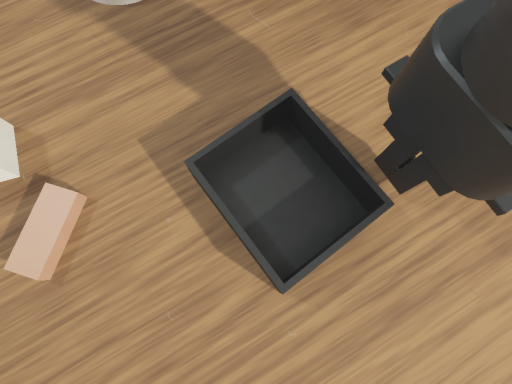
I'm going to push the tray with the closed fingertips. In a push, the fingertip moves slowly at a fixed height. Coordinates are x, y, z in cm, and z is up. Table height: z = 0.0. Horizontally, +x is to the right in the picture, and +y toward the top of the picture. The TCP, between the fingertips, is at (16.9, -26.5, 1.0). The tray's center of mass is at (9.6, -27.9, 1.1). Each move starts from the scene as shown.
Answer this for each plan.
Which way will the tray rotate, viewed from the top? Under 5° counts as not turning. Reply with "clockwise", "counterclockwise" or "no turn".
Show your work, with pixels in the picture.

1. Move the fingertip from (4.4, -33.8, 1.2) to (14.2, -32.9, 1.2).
Center of mass: (284, 191)
Path: (201, 287) to (362, 270)
Looking along the push, its line passes 5.4 cm right of the center of mass.
Pushing on the right turns it counterclockwise.
Answer: counterclockwise

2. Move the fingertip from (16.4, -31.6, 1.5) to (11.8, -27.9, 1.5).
Center of mass: (284, 191)
Path: (397, 248) to (320, 190)
Looking along the push, its line passes 1.4 cm right of the center of mass.
Pushing on the right turns it counterclockwise.
Answer: counterclockwise

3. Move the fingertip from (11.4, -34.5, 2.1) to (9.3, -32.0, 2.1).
Center of mass: (284, 191)
Path: (321, 299) to (283, 254)
Looking along the push, its line passes 2.8 cm left of the center of mass.
Pushing on the left turns it clockwise.
Answer: clockwise

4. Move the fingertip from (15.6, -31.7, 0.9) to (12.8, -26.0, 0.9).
Center of mass: (284, 191)
Path: (381, 250) to (332, 164)
Looking along the push, its line passes 3.8 cm right of the center of mass.
Pushing on the right turns it counterclockwise.
Answer: counterclockwise

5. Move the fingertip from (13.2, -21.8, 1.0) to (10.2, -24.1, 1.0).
Center of mass: (284, 191)
Path: (334, 107) to (291, 138)
Looking along the push, its line passes 2.6 cm right of the center of mass.
Pushing on the right turns it counterclockwise.
Answer: counterclockwise

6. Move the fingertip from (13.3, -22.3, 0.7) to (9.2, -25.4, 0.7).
Center of mass: (284, 191)
Path: (335, 115) to (277, 156)
Looking along the push, its line passes 2.2 cm right of the center of mass.
Pushing on the right turns it counterclockwise.
Answer: counterclockwise

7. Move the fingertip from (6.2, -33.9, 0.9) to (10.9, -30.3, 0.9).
Center of mass: (284, 191)
Path: (230, 287) to (306, 228)
Looking along the push, its line passes 2.7 cm right of the center of mass.
Pushing on the right turns it counterclockwise.
Answer: counterclockwise
